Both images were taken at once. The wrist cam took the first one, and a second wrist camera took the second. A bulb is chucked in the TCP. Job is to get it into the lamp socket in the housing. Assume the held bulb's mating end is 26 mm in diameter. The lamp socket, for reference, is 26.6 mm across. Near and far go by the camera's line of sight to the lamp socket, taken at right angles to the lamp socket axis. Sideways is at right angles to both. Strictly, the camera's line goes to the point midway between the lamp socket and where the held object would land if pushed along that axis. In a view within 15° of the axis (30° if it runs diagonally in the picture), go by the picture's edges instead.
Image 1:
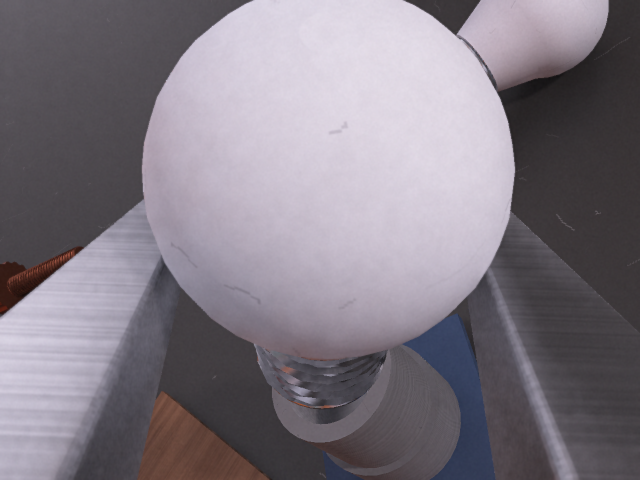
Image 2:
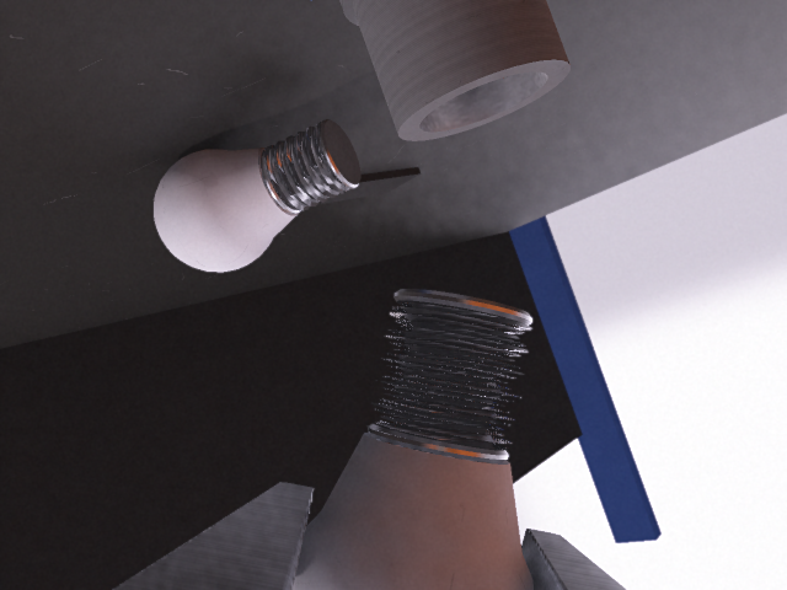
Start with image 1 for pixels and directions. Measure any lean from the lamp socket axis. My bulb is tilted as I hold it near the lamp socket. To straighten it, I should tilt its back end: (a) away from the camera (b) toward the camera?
a
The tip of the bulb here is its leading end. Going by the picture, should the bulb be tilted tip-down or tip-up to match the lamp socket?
tip-up
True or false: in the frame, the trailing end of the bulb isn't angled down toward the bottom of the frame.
True
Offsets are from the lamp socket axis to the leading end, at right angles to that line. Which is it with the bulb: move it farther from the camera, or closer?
Move it farther from the camera, 21.5 mm.
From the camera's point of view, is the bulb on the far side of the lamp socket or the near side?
The near side
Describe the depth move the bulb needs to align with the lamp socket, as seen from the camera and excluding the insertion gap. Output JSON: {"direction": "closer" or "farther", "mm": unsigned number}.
{"direction": "farther", "mm": 21.5}
